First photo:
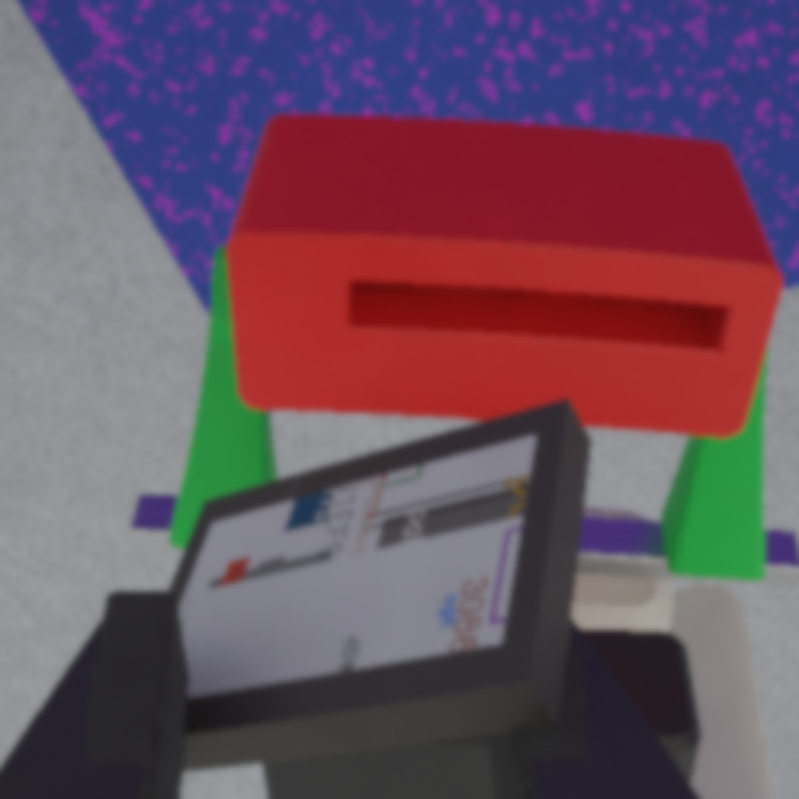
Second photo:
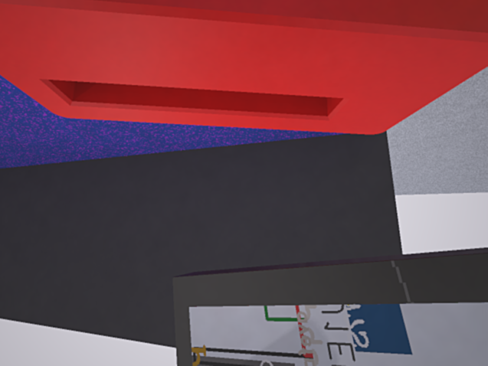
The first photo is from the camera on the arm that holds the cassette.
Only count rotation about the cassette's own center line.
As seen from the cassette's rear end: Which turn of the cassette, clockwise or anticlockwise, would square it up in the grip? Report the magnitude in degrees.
clockwise, 31°
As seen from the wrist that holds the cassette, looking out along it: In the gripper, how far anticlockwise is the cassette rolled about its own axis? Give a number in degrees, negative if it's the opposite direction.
31
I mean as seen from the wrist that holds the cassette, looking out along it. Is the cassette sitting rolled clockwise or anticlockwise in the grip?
anticlockwise
